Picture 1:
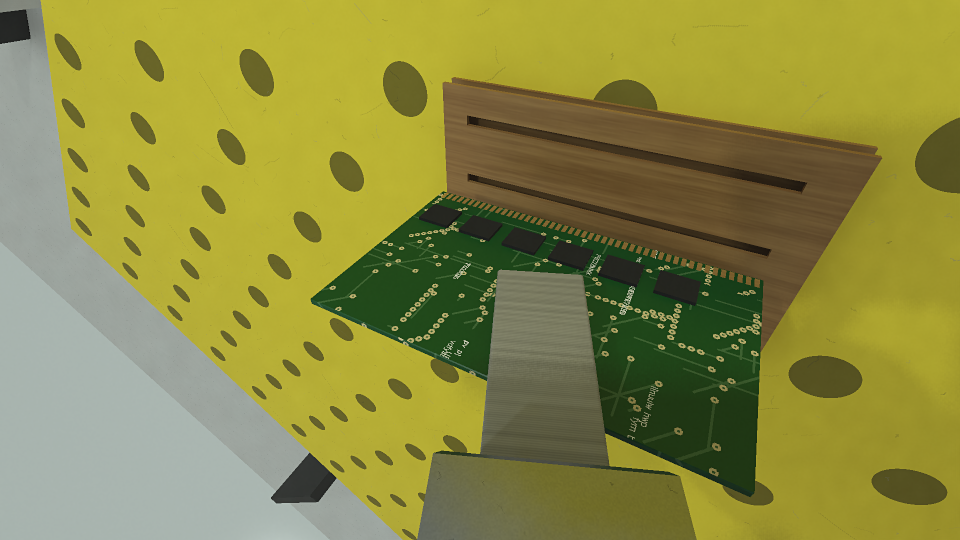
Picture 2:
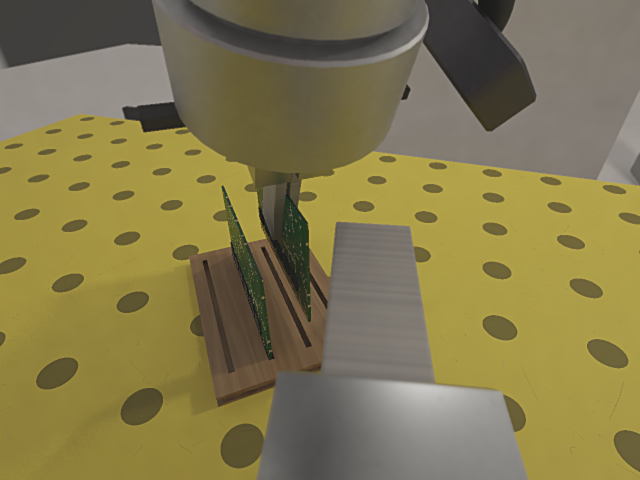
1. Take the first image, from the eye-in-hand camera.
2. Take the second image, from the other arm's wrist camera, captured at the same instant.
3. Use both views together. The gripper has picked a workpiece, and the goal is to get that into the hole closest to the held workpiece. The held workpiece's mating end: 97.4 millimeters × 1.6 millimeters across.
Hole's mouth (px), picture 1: [600, 211]
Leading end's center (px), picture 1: [581, 231]
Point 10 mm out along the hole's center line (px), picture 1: [591, 226]
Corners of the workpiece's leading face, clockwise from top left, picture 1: [449, 192], [752, 277], [750, 281], [449, 196]
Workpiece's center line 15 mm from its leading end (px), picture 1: [565, 258]
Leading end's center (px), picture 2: [282, 267]
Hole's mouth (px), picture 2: [282, 288]
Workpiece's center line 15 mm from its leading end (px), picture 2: [280, 248]
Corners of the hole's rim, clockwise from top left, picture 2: [260, 247], [264, 246], [311, 344], [305, 346]
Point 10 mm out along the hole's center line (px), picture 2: [281, 277]
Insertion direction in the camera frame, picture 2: [0.00, 0.81, 0.58]
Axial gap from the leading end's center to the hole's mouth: 0.0167 m
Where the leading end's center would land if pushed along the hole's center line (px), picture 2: [283, 287]
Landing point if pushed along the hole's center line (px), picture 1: [597, 206]
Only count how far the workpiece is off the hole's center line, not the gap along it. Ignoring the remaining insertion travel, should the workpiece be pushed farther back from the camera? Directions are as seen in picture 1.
Yes.
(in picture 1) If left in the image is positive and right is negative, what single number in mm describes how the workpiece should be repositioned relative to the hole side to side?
-1.6 mm
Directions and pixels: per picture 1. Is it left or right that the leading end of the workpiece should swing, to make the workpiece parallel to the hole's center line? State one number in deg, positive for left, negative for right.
1
